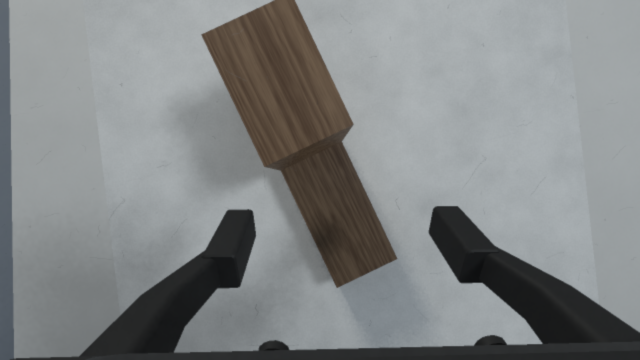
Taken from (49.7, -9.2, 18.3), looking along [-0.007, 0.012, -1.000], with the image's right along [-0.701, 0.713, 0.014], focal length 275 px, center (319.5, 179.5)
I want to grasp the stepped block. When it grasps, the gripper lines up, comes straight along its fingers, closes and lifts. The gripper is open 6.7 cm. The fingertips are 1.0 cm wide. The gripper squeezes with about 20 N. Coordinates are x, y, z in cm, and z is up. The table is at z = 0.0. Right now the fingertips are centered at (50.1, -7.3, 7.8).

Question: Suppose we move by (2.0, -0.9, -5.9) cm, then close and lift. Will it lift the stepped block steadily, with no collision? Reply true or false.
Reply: false

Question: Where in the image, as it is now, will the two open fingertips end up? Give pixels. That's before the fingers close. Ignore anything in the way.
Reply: (242, 221) and (354, 219)

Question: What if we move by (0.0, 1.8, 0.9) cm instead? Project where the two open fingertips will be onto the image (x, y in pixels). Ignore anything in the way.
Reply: (286, 263) and (476, 259)

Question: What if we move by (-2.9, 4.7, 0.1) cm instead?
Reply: (396, 256) and (569, 253)

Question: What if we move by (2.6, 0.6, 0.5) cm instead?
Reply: (214, 288) and (398, 285)
